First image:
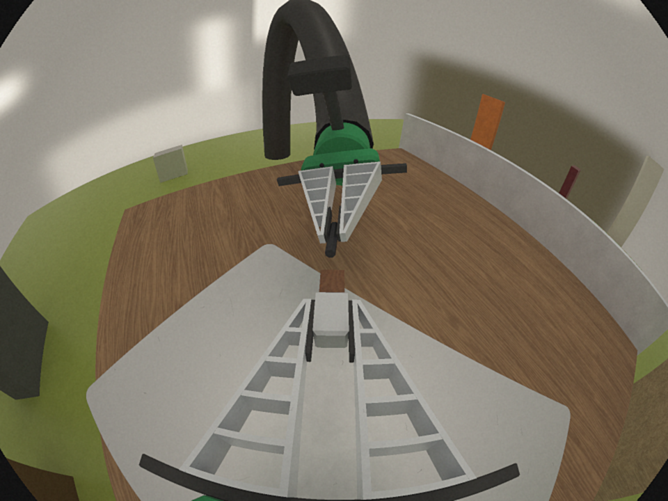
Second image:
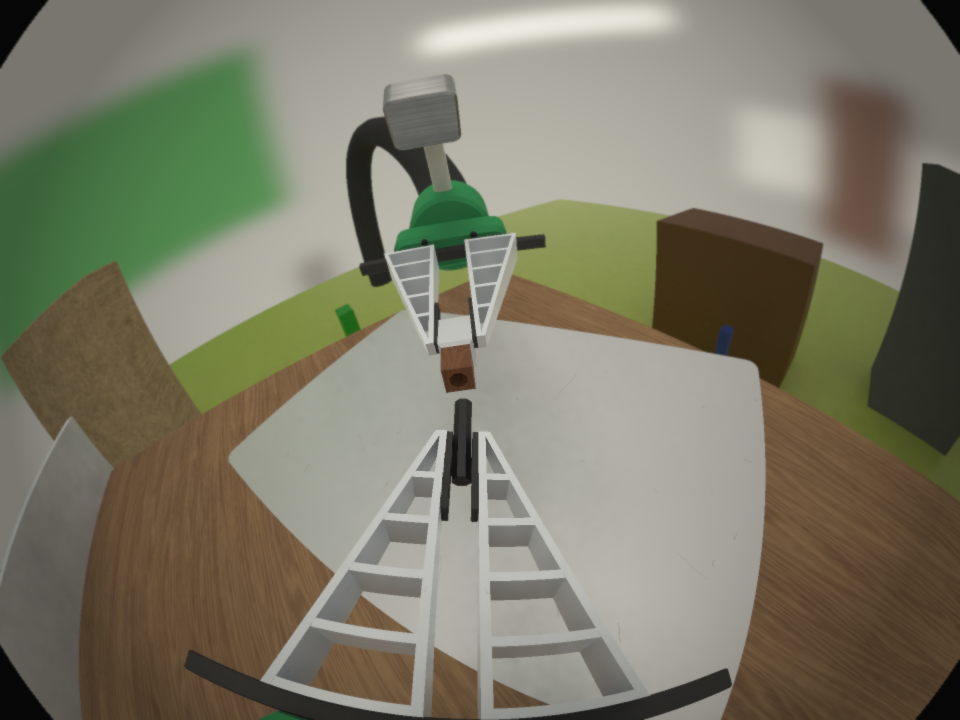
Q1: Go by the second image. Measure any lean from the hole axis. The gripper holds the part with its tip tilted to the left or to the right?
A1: The tip is tilted to the right.

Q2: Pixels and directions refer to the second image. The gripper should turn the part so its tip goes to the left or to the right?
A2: So the tip goes to the left.

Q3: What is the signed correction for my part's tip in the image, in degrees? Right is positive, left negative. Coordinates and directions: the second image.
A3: -4°

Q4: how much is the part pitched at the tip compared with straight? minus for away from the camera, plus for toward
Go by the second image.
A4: +5°

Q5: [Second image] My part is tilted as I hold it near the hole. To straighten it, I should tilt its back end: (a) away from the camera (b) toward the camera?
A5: b

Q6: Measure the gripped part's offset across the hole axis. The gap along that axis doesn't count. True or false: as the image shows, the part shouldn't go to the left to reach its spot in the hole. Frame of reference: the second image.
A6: False

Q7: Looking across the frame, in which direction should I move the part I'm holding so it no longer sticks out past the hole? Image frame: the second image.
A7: To the left.

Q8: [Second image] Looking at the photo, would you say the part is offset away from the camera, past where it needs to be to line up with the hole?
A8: No

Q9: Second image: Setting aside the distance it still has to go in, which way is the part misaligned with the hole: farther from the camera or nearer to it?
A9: Nearer
